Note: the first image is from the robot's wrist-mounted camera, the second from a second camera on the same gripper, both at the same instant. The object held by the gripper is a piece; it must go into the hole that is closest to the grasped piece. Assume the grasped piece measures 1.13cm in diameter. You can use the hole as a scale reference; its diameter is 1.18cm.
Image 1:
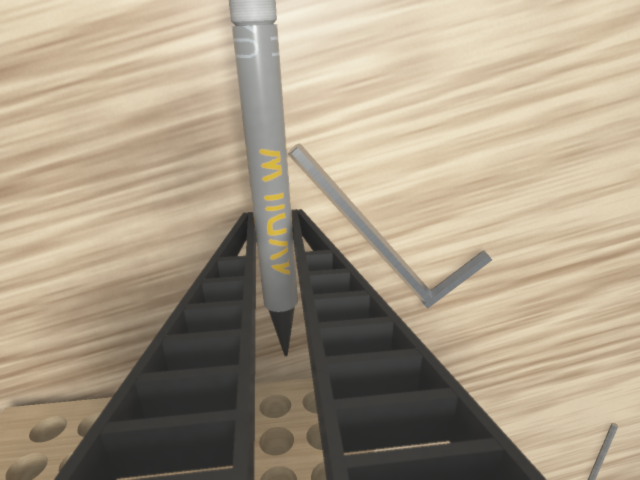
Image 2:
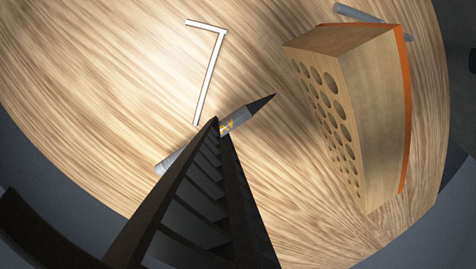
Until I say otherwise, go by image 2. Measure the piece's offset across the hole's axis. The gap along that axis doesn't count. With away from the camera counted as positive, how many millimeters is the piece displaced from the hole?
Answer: -1.5 mm

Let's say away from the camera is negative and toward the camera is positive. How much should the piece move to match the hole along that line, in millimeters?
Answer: -1.5 mm

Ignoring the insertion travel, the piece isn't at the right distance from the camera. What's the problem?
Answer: It's too close to the camera.

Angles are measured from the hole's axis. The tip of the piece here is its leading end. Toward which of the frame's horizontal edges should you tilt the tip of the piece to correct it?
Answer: Toward the bottom edge

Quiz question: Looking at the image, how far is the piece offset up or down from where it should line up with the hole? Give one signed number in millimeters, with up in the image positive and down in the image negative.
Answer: +4.9 mm

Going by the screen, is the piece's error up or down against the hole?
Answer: The error is up on the screen.

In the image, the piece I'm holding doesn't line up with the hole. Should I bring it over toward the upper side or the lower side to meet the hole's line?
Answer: lower

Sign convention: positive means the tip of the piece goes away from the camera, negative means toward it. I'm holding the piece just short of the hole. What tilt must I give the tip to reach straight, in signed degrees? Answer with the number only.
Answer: -2

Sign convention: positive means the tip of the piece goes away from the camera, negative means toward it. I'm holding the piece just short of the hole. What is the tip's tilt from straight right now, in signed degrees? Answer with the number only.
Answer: 2
